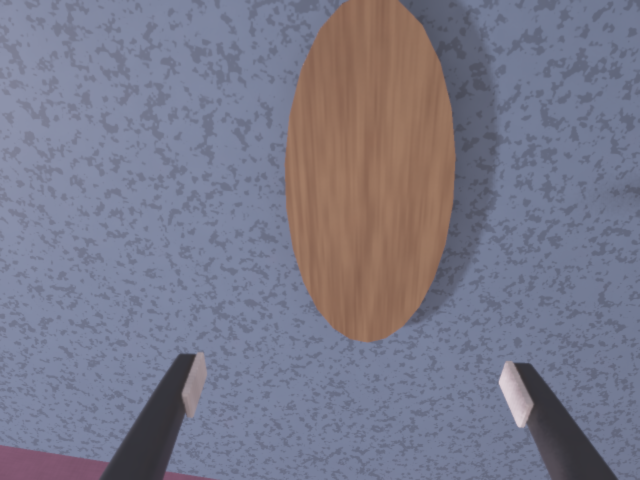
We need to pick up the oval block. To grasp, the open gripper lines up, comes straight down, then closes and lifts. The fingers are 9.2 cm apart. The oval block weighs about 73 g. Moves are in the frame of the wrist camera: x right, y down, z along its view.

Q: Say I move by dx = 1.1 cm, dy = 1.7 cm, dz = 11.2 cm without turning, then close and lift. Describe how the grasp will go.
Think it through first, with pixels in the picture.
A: Open fingertips: (277, 335) and (437, 340)
Their height above the table: 0.6 cm
Way in: clear.
The fingers overlap it by 0.6 cm from their tips.
They only catch its edge, so the first finger pushes it aside.
Answer: A finger catches its edge, and pushes it aside.
